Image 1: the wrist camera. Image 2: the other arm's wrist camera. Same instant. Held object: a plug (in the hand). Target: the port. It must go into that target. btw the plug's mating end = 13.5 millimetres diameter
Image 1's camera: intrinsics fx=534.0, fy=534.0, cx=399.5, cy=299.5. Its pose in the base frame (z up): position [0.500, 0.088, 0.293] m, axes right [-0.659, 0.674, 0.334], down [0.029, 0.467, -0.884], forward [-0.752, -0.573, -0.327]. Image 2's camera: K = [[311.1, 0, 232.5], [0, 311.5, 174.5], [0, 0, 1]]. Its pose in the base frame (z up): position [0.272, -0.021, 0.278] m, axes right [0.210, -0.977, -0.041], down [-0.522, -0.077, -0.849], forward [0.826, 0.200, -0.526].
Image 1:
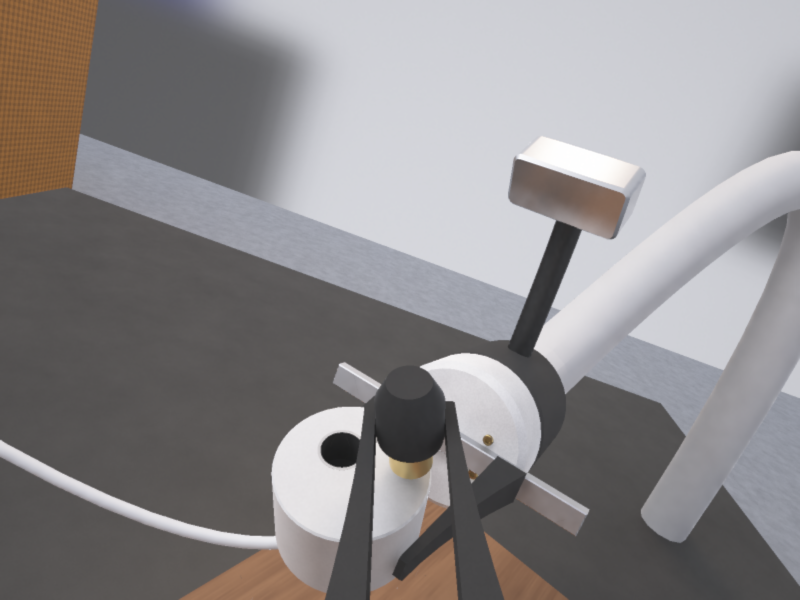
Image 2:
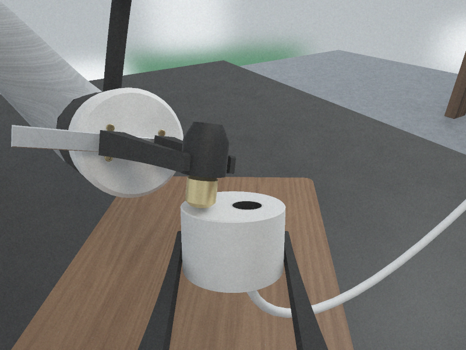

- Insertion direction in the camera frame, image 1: [-0.10, 0.80, 0.59]
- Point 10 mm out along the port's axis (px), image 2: (247, 184)
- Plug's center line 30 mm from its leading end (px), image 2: (206, 137)
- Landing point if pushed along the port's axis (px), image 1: (410, 469)
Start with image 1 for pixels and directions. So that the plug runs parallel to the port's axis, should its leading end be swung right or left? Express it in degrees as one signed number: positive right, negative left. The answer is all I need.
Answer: -7
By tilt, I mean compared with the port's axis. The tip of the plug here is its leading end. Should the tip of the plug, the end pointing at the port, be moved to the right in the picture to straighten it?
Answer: No
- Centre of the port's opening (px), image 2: (247, 205)
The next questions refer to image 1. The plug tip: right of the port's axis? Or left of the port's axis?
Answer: Right
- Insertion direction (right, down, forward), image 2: [0.00, 0.98, 0.19]
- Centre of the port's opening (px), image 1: (342, 449)
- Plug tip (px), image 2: (200, 205)
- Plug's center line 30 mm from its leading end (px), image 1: (409, 396)
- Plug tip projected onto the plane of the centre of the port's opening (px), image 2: (200, 210)
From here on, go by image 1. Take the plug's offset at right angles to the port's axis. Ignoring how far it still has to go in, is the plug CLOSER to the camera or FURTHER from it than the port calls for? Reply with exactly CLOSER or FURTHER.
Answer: CLOSER
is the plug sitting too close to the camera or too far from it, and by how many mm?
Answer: too close to the camera, 4 mm
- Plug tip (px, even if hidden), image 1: (411, 464)
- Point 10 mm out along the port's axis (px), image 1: (343, 428)
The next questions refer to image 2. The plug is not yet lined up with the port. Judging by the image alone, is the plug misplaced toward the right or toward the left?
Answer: Toward the left
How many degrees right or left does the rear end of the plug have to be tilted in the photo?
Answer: 6° left.
